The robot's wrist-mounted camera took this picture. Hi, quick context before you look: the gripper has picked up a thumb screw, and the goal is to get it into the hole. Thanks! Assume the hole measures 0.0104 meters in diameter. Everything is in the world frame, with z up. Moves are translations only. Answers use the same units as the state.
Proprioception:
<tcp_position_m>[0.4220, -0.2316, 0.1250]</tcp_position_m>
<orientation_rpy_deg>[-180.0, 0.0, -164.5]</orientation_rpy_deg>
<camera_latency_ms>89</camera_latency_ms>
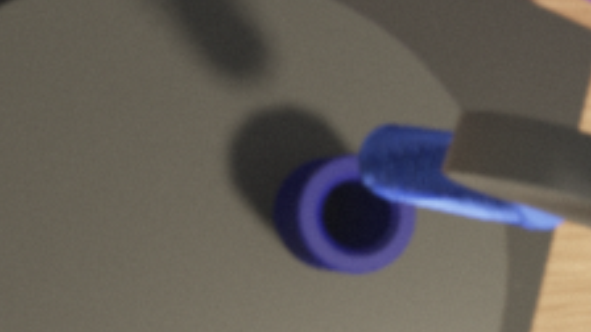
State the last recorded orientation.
[-180.0, 0.0, -164.5]

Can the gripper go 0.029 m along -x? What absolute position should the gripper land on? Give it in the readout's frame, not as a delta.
[0.3930, -0.2316, 0.1250]
